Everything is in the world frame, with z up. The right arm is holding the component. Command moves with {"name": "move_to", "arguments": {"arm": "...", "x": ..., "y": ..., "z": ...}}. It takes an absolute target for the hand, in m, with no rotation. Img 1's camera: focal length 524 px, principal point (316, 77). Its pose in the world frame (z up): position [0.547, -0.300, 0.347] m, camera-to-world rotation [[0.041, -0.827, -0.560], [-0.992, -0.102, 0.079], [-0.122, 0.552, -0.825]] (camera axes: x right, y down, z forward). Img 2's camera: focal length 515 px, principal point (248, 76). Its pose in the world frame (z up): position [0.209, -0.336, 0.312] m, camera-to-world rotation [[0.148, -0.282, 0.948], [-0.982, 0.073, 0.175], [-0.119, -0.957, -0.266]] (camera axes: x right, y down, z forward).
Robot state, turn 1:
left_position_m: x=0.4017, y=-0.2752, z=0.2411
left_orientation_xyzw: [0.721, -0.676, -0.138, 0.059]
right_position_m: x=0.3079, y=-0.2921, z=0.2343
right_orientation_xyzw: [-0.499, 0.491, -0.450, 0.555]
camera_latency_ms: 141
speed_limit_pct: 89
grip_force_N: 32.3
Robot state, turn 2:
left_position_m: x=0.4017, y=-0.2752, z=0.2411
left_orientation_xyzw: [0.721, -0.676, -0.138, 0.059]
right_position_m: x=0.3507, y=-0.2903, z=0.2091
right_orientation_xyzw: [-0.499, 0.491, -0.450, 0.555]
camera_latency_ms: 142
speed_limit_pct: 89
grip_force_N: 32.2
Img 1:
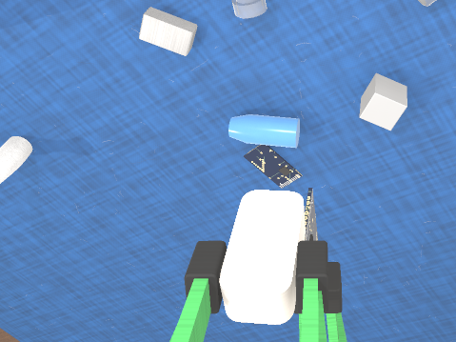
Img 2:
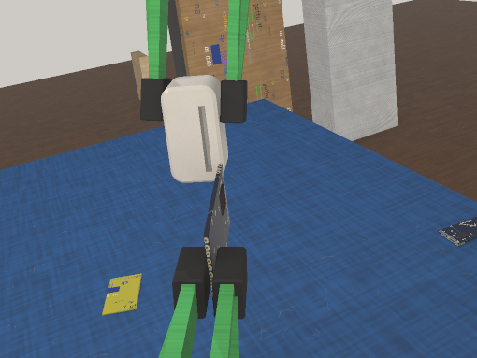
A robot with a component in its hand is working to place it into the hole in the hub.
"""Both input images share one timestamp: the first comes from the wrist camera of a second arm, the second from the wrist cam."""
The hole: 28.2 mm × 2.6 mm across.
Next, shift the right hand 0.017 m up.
{"name": "move_to", "arguments": {"arm": "right", "x": 0.3507, "y": -0.2903, "z": 0.2261}}
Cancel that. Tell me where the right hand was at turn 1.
x=0.3079, y=-0.2921, z=0.2343
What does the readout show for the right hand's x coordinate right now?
0.3507 m
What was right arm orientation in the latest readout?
[-0.499, 0.491, -0.450, 0.555]
